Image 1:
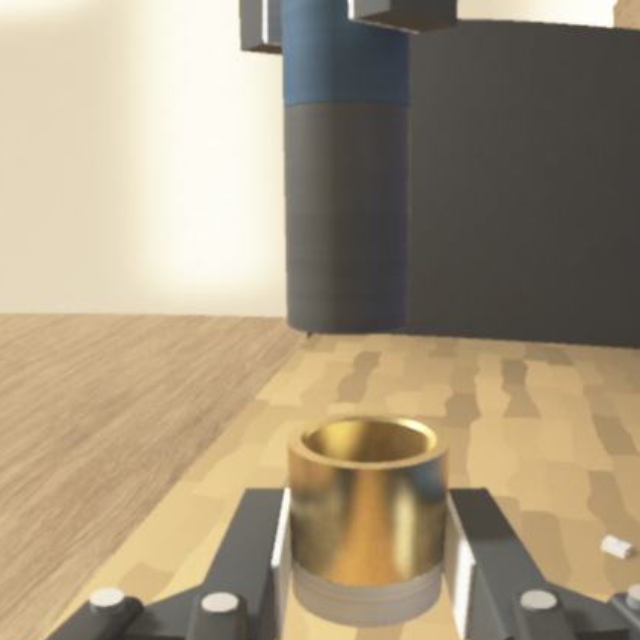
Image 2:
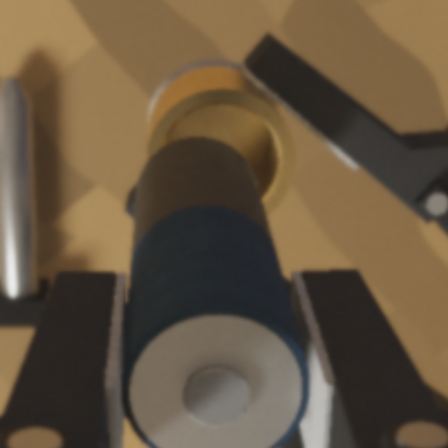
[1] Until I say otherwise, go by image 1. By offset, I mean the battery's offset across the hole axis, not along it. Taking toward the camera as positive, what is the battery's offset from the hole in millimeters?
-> -4 mm
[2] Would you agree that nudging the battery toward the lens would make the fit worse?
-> No
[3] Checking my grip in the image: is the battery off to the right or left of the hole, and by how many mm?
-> Left, 4 mm
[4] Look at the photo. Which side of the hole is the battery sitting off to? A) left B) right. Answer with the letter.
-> A
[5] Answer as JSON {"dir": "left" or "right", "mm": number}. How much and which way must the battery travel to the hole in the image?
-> {"dir": "right", "mm": 4}
